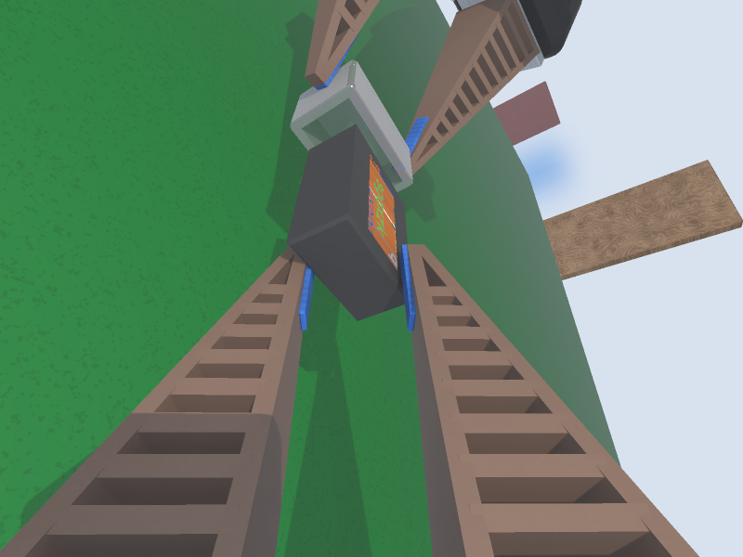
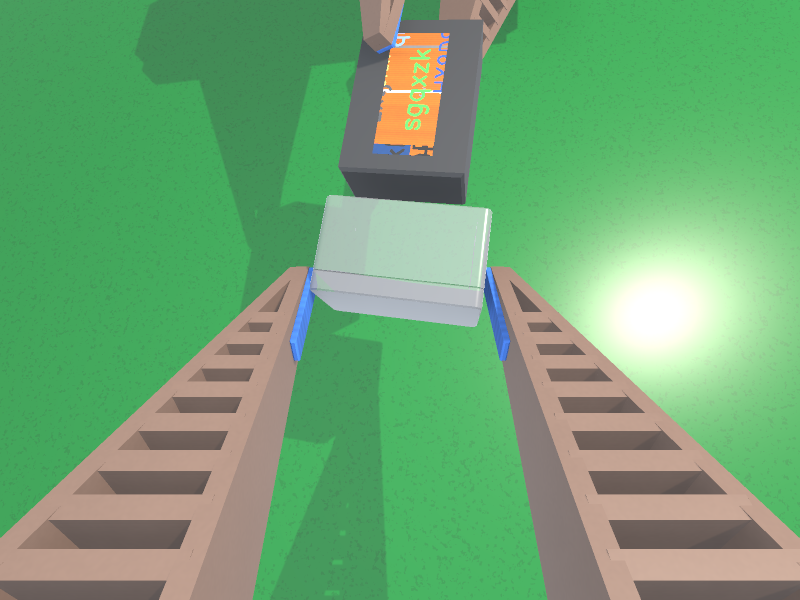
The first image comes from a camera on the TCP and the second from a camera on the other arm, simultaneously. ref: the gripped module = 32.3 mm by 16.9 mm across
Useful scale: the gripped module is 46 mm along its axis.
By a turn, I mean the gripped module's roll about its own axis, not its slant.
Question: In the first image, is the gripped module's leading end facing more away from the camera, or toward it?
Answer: Away
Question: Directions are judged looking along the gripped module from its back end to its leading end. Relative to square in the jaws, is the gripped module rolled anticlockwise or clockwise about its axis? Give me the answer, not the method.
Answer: Anticlockwise
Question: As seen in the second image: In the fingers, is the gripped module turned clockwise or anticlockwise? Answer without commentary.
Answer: Clockwise
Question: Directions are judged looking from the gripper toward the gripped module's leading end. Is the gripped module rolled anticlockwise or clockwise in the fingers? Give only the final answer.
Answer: Anticlockwise
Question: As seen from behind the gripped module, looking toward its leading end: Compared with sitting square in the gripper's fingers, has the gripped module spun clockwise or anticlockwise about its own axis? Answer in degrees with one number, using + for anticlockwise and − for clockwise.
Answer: 31
